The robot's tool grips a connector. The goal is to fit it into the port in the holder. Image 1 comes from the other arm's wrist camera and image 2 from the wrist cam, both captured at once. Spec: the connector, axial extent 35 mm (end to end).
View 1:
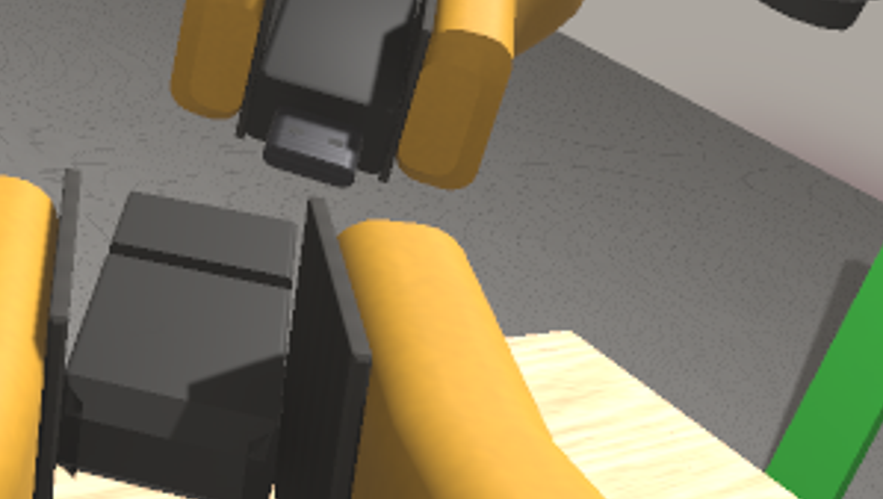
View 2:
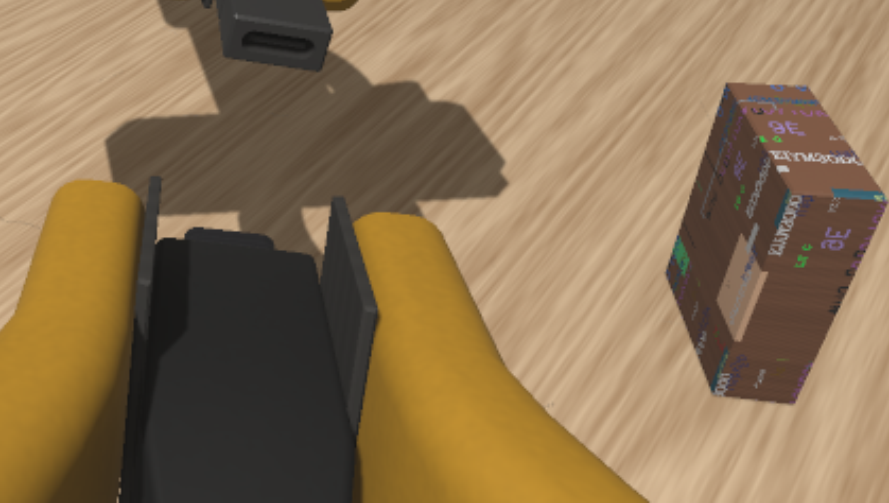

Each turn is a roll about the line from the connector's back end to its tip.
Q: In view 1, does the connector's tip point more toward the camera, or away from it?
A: Toward

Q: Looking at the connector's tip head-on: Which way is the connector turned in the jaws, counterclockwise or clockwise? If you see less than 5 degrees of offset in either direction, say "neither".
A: neither

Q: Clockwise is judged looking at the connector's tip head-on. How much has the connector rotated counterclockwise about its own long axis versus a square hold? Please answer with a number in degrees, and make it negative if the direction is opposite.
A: 0
